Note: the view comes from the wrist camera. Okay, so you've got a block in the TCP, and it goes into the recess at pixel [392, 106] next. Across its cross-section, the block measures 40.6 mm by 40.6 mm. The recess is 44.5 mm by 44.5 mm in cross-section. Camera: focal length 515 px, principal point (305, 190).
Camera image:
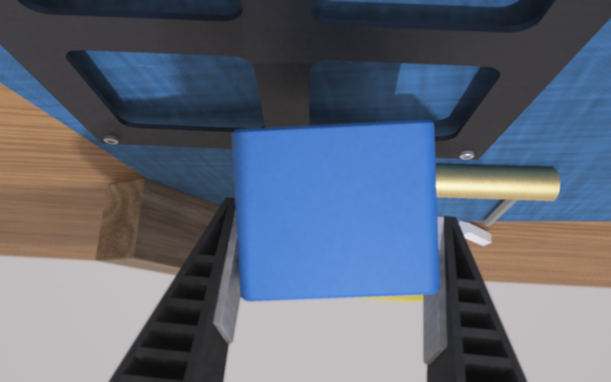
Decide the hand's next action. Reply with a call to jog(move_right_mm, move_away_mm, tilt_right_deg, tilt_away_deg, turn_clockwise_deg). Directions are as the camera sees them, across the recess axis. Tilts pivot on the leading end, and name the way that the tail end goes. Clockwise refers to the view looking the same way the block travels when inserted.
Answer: jog(15.3, 15.7, -3, -20, 2)

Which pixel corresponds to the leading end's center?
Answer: (330, 131)

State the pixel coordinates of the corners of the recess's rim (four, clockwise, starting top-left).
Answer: (310, 59), (506, 67), (452, 141), (309, 135)

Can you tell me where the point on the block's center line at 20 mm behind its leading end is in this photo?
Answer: (334, 215)

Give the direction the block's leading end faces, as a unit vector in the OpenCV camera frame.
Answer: [-0.05, -1.00, -0.05]

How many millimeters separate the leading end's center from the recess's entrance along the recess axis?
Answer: 13.8 mm

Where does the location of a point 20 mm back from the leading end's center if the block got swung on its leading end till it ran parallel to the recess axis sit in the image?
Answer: (327, 213)

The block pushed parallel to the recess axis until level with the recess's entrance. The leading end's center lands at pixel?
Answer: (332, 78)

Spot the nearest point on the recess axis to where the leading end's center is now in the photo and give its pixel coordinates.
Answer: (392, 155)
